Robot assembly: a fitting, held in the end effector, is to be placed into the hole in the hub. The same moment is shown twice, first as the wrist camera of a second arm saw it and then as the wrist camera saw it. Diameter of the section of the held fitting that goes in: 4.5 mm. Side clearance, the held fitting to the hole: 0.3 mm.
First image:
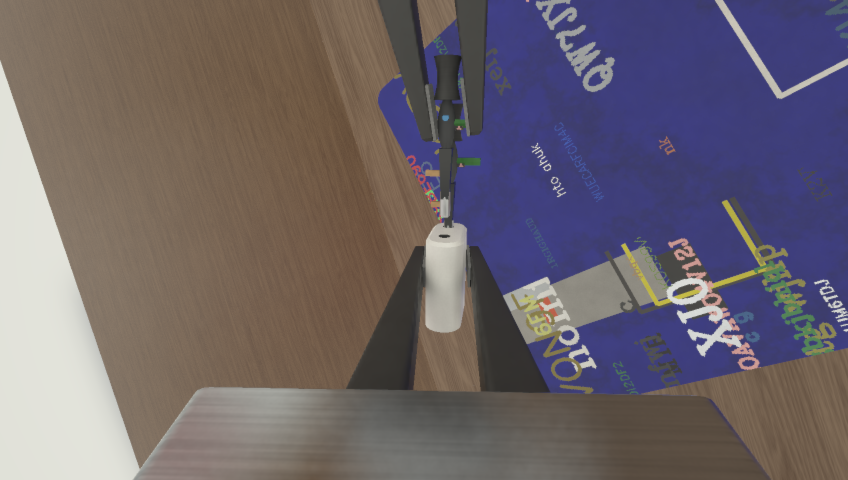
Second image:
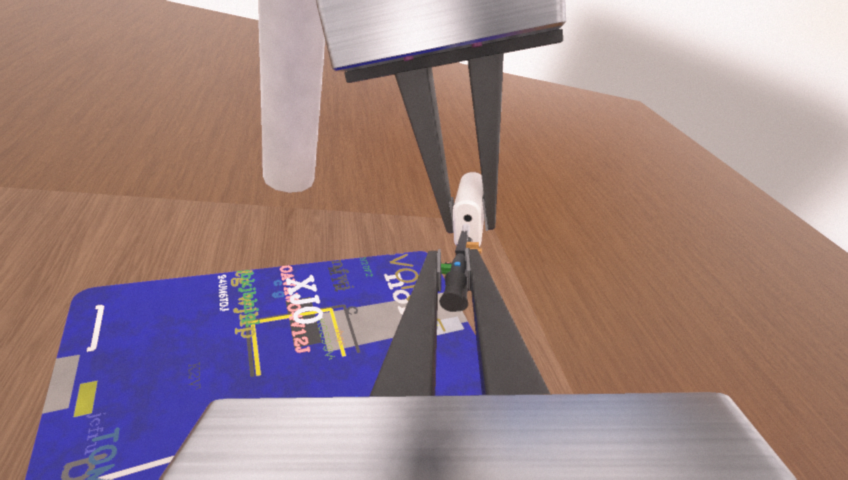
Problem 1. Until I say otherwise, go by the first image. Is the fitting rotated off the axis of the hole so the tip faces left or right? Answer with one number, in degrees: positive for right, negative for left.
0.0

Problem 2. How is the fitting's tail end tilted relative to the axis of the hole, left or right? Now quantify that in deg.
0.0 degrees

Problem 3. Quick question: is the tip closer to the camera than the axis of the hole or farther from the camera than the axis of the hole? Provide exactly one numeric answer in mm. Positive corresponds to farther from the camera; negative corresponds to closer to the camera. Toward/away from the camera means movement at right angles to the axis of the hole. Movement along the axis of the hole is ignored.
0

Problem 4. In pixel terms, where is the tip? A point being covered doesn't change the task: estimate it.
(444, 216)

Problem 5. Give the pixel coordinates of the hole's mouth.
(444, 236)

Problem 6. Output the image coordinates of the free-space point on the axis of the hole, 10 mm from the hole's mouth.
(444, 213)

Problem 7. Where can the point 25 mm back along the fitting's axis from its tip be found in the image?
(446, 156)

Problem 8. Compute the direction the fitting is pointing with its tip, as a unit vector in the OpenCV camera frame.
[-0.01, 0.96, 0.30]

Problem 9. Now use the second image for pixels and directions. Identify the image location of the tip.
(466, 226)

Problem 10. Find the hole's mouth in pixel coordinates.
(467, 218)

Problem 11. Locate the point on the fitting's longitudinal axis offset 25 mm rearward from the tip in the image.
(461, 252)

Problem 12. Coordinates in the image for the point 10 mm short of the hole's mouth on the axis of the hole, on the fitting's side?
(466, 227)

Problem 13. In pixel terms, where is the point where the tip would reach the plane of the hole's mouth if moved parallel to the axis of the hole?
(467, 218)

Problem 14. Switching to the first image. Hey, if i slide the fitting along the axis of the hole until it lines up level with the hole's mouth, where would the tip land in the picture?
(444, 235)
